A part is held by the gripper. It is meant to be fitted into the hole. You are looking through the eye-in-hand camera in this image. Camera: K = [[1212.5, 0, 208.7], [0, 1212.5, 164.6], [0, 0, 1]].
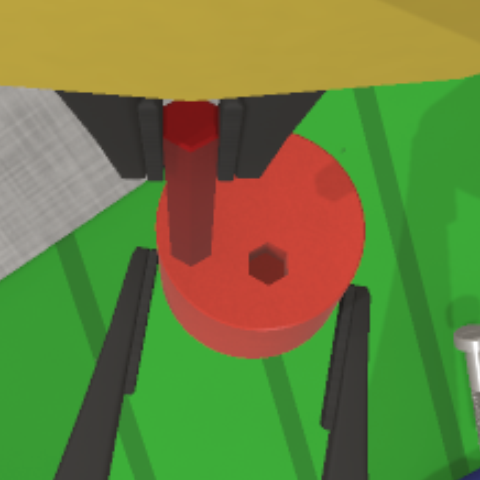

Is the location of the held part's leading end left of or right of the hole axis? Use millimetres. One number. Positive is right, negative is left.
-14.4
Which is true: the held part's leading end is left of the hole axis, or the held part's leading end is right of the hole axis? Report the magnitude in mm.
14.4 mm left
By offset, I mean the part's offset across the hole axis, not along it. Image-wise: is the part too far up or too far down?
Too far down
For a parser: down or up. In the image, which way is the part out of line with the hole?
down
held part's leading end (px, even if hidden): (190, 244)
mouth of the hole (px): (268, 263)
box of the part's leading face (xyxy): [173, 227, 208, 263]
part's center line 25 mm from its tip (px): (190, 204)
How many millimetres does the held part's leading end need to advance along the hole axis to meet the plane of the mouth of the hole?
Can't tell exactly when looking along the axis: roughly 21 to 45 mm. A side view would settle it.
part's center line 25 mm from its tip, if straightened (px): (190, 204)
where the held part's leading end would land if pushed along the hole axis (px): (190, 280)
